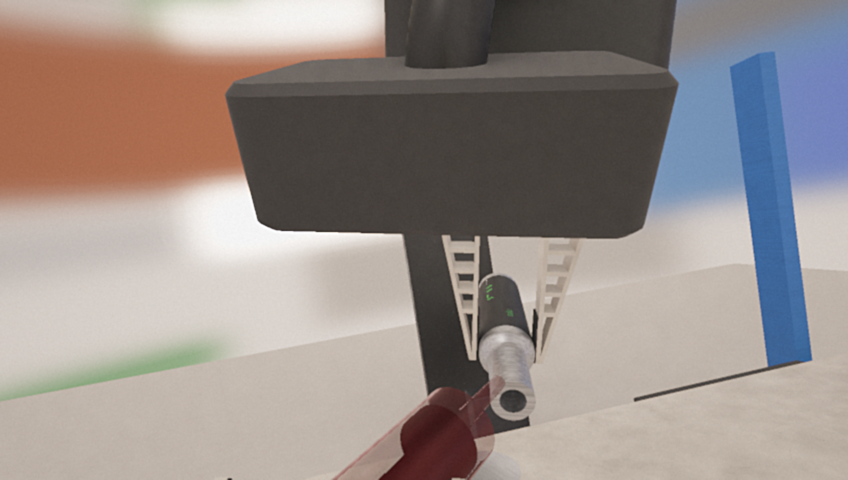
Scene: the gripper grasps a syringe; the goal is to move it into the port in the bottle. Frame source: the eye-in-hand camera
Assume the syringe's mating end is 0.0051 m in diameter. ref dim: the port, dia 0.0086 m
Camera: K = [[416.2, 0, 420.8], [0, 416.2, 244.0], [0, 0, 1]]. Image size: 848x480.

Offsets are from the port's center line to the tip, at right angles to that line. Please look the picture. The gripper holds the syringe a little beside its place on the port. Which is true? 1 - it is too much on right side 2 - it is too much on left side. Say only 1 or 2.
2
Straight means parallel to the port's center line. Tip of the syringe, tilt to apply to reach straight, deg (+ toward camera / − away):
5°
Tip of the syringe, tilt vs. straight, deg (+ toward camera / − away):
-5°
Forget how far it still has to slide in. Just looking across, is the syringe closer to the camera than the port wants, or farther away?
closer
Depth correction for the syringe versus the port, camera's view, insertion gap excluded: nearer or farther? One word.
farther
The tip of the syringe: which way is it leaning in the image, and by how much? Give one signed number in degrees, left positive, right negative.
-28°
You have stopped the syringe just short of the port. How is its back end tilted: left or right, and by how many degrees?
Left, 28°
